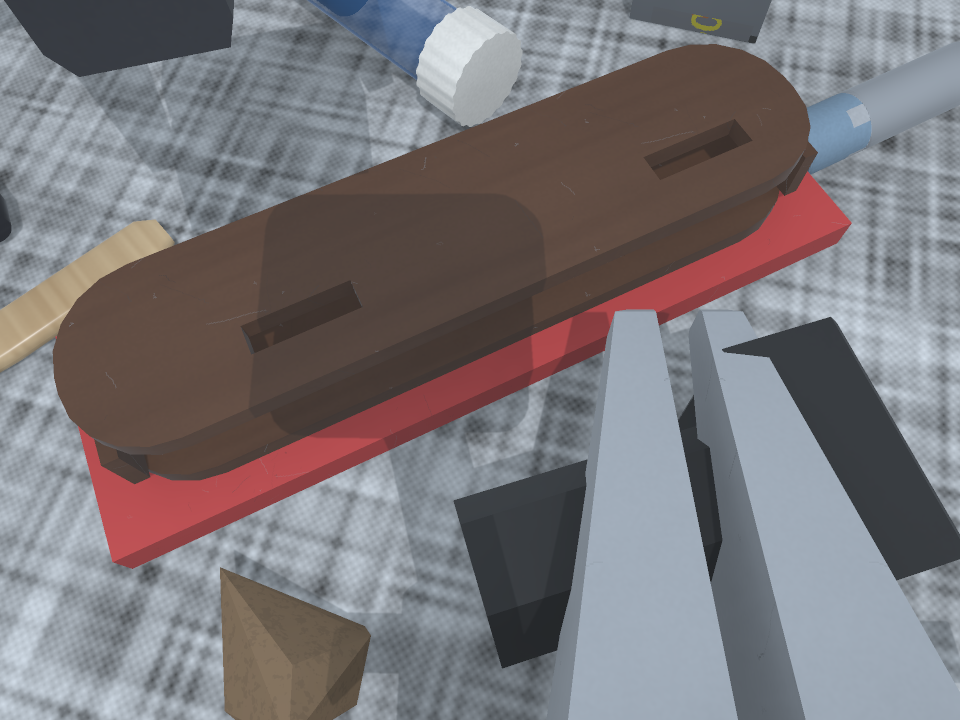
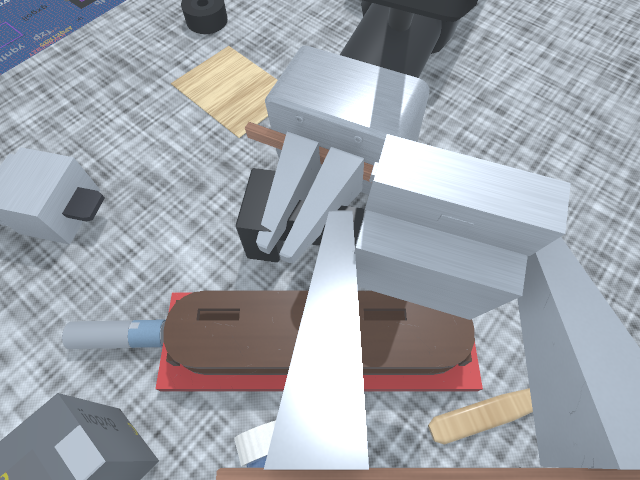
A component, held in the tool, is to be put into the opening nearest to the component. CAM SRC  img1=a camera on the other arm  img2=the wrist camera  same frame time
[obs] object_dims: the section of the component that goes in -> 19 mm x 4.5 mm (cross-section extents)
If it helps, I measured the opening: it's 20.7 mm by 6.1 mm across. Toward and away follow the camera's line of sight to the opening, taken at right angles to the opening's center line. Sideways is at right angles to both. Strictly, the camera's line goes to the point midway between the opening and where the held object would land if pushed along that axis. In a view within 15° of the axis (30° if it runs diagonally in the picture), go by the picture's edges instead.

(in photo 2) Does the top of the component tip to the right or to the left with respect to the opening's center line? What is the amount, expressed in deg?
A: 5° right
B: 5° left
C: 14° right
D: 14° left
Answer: A

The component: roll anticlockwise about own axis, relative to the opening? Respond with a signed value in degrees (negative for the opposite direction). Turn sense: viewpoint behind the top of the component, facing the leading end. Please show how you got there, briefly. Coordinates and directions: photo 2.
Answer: Across its leading end, its midline runs from (385, 260) to (428, 273)
Matched to the opening, that would run from (385, 266) to (428, 267)
So it's rolled about 17° clockwise
Final answer: -17

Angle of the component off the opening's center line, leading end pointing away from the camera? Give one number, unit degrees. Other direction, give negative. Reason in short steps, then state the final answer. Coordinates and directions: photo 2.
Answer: Leading end at (406, 267)
50 mm back along its center line: (449, 211)
If it were straight, that would be at (442, 189)
The difference has a component of 16.9 px nearer to the camera
At about 3.2 px/mm, that's 16.9 / 3.2 = 5.3 mm
Its top leans asin(5.3 / 50) = 6° that way, so its leading end points further from the camera
Final answer: 6

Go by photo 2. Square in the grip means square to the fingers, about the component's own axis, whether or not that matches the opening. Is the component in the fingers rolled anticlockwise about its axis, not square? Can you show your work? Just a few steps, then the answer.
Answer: Across its leading end, its midline runs from (385, 260) to (428, 273)
Square in the fingers, that would run from (385, 266) to (428, 267)
So it's rolled about 17° clockwise
Final answer: No

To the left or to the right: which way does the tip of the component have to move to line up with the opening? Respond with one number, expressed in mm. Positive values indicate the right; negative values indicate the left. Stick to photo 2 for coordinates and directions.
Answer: -0.1

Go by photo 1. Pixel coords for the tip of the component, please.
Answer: (156, 51)

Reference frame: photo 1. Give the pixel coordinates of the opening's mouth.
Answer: (301, 316)

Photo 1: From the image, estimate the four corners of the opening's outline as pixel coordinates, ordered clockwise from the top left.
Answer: (240, 326), (350, 280), (362, 306), (251, 354)

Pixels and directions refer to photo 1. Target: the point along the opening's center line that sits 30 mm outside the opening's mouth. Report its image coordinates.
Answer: (245, 213)

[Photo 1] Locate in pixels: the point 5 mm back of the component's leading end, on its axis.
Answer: (130, 5)

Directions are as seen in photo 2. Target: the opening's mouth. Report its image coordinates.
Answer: (385, 314)

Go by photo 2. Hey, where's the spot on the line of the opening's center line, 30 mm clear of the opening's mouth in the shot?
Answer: (394, 292)

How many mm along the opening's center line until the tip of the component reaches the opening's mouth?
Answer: 57.5 mm

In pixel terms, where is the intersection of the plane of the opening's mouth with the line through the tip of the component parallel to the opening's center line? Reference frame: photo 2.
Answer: (385, 314)

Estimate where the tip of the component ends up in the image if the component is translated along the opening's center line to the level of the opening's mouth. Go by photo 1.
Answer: (301, 315)
